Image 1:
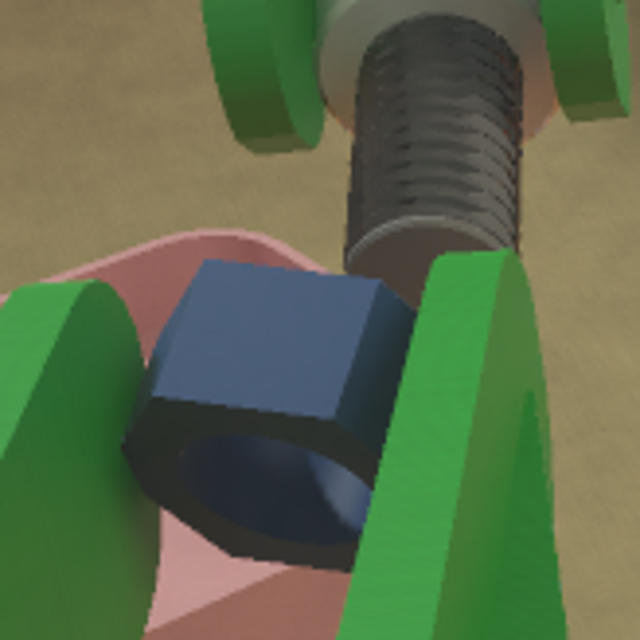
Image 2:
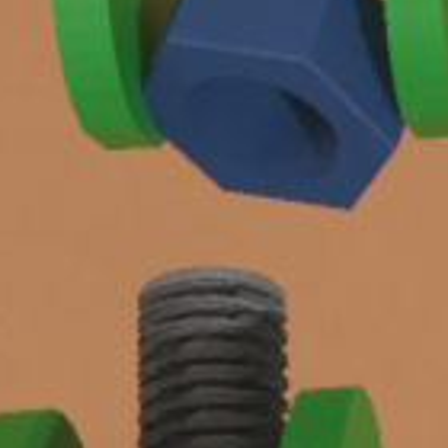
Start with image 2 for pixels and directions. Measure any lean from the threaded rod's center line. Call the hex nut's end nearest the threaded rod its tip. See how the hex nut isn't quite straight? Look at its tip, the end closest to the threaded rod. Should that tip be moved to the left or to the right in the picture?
Right
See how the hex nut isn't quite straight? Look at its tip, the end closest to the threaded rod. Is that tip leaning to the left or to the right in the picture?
Left
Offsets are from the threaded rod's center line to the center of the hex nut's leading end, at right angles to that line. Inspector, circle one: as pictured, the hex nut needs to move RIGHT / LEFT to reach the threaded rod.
Left
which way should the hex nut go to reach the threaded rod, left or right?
left
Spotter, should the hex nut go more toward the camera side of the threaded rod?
No
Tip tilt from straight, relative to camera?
9° toward the camera.
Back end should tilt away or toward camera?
toward
